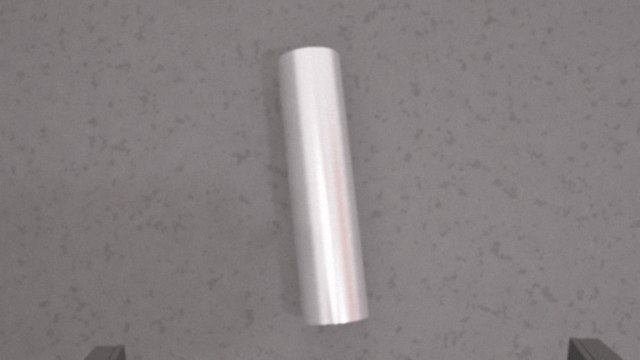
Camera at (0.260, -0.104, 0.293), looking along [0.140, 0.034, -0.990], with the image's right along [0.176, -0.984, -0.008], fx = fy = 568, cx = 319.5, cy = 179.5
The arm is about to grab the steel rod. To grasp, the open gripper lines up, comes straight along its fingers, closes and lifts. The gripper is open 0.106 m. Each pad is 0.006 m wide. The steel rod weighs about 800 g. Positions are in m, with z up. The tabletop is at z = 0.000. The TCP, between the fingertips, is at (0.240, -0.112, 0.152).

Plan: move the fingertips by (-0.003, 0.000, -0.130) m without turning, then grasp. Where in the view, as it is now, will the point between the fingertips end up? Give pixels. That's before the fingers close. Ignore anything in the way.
(335, 313)

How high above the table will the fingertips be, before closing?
0.022 m

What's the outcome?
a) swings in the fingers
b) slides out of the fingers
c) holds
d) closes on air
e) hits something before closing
b
